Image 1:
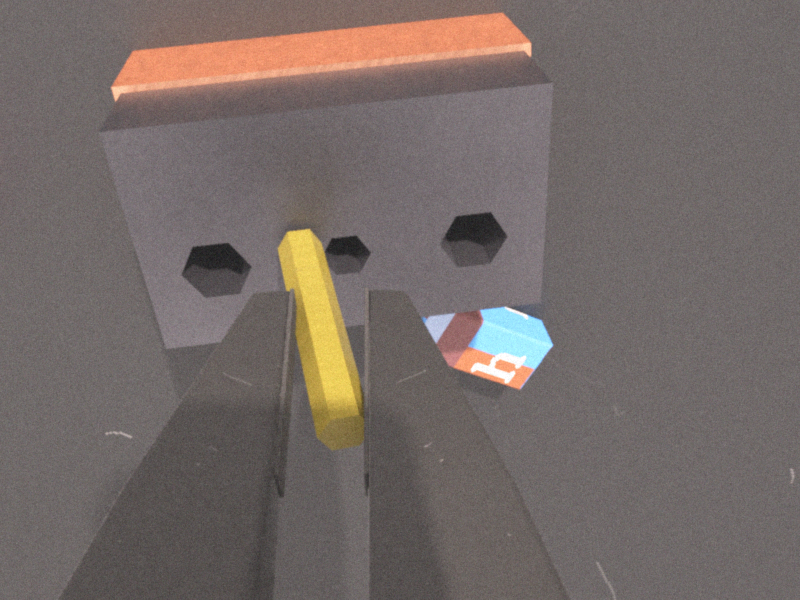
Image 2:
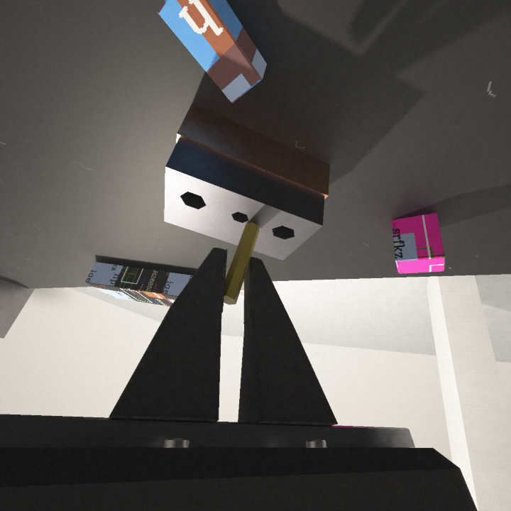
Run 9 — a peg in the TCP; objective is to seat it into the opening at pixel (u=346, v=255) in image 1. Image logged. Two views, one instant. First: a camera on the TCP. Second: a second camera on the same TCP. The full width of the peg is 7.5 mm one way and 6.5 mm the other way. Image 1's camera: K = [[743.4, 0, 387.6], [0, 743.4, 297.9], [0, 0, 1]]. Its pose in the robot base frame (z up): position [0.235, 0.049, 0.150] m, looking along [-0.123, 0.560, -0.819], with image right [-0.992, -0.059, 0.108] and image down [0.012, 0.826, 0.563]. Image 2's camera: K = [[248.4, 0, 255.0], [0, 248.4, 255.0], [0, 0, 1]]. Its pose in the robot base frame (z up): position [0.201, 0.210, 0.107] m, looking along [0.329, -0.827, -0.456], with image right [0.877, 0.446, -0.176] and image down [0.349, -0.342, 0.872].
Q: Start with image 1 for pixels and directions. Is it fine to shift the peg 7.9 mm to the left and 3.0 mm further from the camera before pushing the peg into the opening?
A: No. That move goes the wrong way. Tilt the peg's tail end 7° to the left and 8° nearer to the camera, pivoting on its tip. Twist it 4° anticlockwise, as seen from its tail end. Move the peg 7.9 mm to the right and 3.0 mm further from the camera. Then guide it straight in.
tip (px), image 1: (299, 245)
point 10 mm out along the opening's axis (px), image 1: (350, 287)
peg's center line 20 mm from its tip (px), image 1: (319, 325)
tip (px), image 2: (252, 227)
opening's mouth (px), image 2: (240, 217)
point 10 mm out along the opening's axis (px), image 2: (235, 235)
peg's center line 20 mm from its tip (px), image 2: (241, 259)
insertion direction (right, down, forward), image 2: [0.18, -0.87, 0.46]
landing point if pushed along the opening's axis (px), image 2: (252, 226)
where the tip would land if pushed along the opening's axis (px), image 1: (299, 243)
